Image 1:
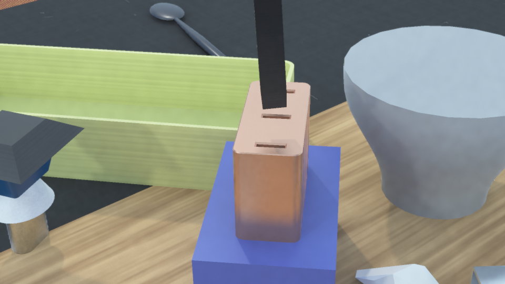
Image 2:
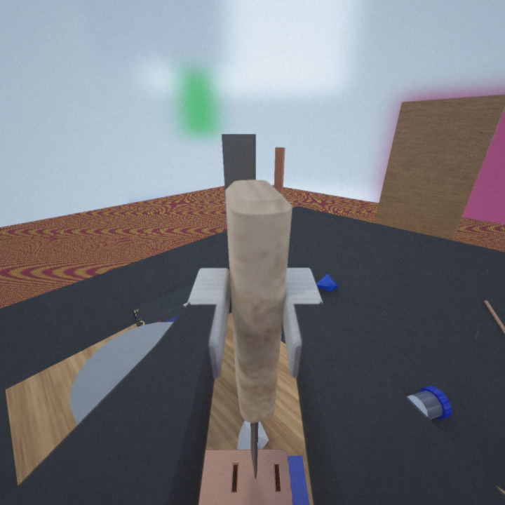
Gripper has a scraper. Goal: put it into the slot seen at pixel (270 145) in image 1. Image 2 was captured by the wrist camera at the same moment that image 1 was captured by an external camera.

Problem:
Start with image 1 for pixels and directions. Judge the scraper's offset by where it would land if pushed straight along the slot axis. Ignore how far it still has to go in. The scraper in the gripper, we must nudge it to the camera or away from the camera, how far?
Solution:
To the camera, 12.7 mm.
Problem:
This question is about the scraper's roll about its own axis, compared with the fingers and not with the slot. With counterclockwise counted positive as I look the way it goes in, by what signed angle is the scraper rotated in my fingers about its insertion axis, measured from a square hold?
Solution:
11°
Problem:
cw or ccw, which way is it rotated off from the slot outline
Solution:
ccw
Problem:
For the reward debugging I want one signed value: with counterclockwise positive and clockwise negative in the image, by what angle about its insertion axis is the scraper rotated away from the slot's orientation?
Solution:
11°
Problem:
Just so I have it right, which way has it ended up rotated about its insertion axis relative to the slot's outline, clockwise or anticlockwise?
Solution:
Anticlockwise
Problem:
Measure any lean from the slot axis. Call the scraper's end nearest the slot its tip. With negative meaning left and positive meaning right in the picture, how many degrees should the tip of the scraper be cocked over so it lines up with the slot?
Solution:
-3°
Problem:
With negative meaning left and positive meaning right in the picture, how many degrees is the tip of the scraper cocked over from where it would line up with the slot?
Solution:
3°
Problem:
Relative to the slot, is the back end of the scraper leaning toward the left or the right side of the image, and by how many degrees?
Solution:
Toward the left side, 3 degrees
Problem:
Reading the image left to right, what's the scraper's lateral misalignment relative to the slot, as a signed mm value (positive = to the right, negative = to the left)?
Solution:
+1.6 mm
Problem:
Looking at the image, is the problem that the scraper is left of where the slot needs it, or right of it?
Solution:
It's right of it.
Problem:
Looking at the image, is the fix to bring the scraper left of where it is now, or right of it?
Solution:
The fix is to bring it left.
